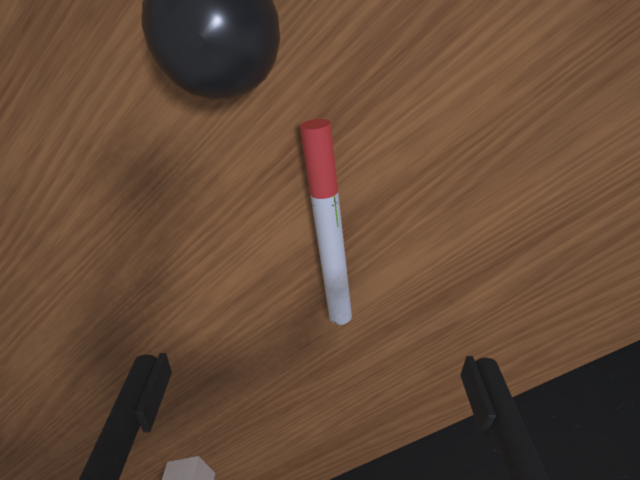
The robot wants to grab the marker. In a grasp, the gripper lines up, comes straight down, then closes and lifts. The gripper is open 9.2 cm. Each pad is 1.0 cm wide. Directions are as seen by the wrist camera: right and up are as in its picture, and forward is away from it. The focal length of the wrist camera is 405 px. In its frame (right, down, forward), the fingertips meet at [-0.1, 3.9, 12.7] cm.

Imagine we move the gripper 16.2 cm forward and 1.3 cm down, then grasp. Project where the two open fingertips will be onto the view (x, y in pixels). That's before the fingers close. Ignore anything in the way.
[254, 311] and [383, 313]

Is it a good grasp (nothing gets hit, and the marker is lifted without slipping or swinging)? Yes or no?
Yes

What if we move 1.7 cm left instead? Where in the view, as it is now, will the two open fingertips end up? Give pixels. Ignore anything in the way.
[116, 362] and [410, 364]

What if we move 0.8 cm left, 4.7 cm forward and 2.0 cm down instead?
[191, 376] and [405, 378]

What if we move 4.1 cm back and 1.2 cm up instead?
[97, 363] and [532, 367]

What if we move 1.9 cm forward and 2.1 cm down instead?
[189, 404] and [444, 406]
